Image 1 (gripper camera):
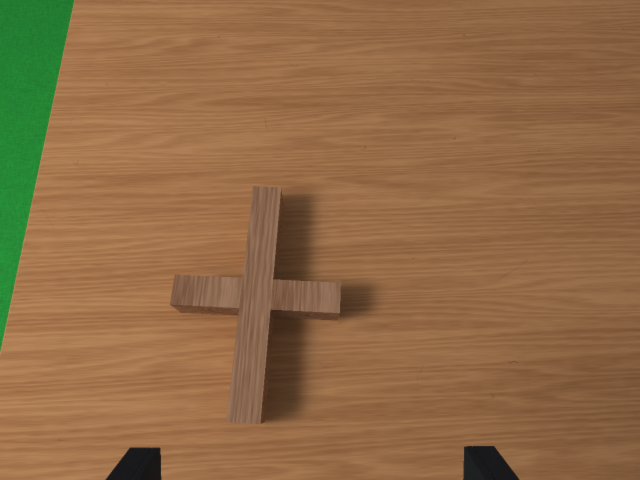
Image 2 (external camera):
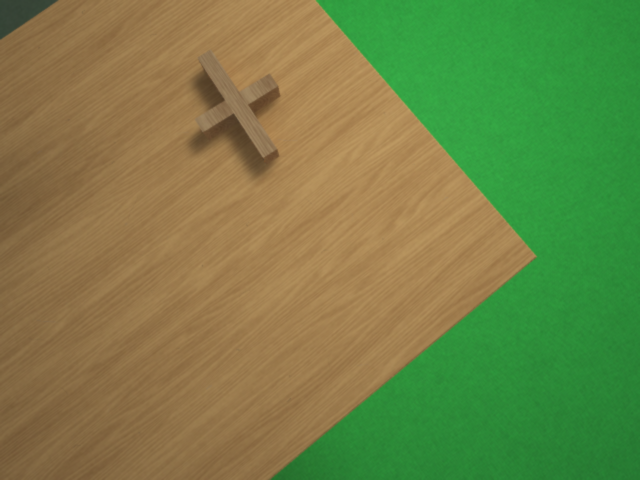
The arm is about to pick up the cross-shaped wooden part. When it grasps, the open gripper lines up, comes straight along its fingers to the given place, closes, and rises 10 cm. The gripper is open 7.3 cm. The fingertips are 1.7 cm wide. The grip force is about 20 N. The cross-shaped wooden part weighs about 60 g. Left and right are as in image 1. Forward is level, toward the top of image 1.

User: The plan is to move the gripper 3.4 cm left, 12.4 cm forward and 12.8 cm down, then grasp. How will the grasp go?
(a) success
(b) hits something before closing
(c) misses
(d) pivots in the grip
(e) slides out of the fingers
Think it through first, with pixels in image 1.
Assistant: Open fingertips: [198, 219] and [318, 220]
Their height above the table: 3.5 cm
Way in: clear.
Between the pads: nothing. They close 0.9 cm short of it.
Answer: c

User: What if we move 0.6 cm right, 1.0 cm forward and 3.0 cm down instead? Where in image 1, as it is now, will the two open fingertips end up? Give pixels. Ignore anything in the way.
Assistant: [214, 429] and [447, 429]

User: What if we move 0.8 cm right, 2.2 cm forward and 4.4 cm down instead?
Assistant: [233, 390] and [439, 390]

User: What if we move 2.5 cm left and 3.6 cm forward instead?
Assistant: [84, 331] and [354, 331]

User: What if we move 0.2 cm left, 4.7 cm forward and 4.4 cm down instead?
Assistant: [211, 319] and [406, 319]

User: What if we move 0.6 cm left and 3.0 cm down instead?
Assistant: [175, 465] and [413, 463]
